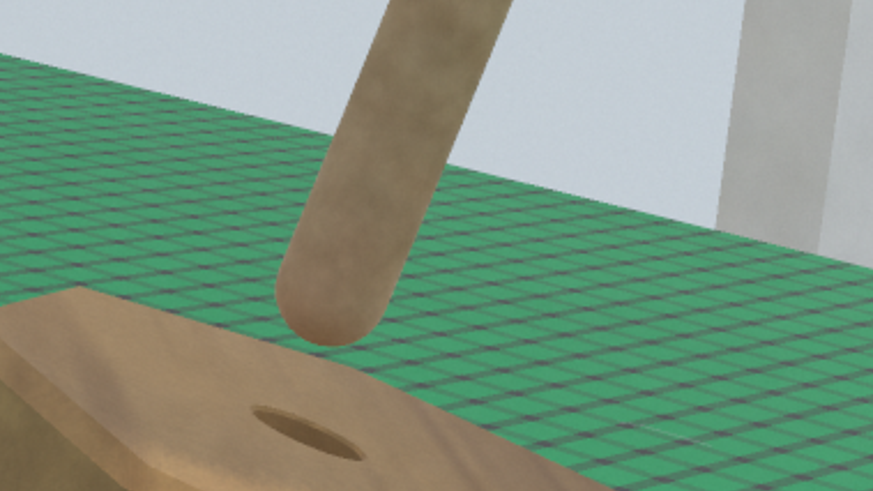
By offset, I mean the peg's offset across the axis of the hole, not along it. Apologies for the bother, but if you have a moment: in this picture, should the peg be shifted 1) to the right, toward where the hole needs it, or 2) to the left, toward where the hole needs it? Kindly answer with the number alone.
1
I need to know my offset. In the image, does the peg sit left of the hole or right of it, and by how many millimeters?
Left of it, 2.3 mm
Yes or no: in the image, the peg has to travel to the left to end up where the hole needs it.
No
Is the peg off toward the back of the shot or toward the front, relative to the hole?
Toward the back
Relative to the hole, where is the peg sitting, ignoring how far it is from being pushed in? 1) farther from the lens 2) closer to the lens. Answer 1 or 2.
1
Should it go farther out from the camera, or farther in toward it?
Farther in toward the camera, 2.7 mm.
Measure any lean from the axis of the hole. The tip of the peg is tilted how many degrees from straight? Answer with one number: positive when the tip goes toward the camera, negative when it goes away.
+2.5°
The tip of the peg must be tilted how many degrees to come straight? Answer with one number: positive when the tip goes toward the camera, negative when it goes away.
-2.5°
